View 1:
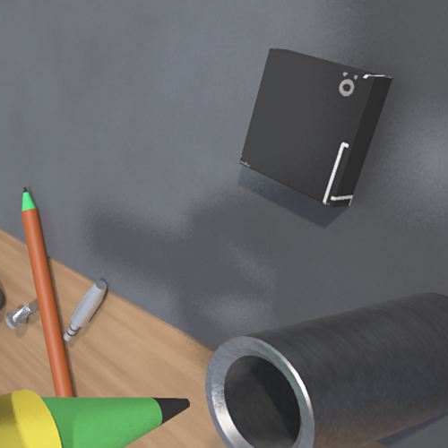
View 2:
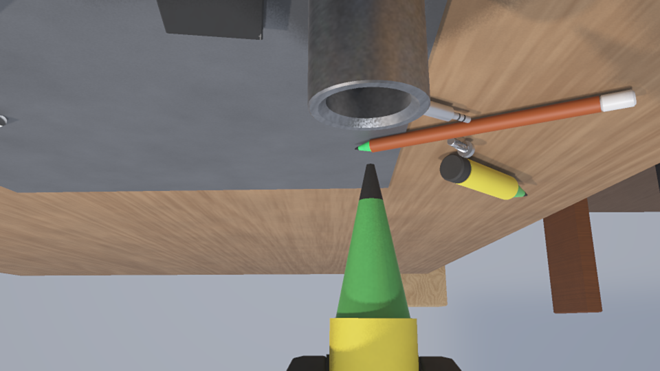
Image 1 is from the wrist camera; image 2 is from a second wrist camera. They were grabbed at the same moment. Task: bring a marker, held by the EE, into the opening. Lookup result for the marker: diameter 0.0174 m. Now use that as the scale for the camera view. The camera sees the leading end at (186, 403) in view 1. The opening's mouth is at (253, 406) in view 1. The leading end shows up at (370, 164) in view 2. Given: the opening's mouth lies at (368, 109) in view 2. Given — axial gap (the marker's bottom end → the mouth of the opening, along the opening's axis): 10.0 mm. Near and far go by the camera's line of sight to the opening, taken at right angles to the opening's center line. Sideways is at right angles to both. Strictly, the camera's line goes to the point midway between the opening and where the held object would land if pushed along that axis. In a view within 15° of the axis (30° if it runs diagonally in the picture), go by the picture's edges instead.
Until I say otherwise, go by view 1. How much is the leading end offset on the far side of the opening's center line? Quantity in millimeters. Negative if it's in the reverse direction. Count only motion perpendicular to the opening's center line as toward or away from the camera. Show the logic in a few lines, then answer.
View 1: leading end at (186, 403), opening at (253, 406)
View 2: leading end at (370, 164), opening at (368, 109)
Let g be the gap along the axis, d the offset away from view 1's camera, and s the offset downward in view 1
s ≈ -3.9 mm
In view 1 it looks 11.0 mm out along the axis: 0.72 g + 0.69 d + 0.01 s = 11.0
In view 2 it looks 0.1 mm across the axis (right is positive): 0.59 d + 0.81 s = 0.1
Solving: g = 10.0 mm, d = 5.5 mm
=> 5.5

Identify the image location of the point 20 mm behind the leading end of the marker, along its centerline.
(96, 427)

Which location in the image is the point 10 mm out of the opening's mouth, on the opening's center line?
(213, 418)

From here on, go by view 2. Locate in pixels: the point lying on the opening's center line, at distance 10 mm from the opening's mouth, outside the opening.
(369, 155)

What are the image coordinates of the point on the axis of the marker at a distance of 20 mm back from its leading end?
(371, 258)

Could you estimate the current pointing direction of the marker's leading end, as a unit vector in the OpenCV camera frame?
[0.00, -0.97, 0.25]

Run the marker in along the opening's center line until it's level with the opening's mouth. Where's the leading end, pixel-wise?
(369, 121)

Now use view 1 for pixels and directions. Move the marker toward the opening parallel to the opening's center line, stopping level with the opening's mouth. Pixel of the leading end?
(226, 391)
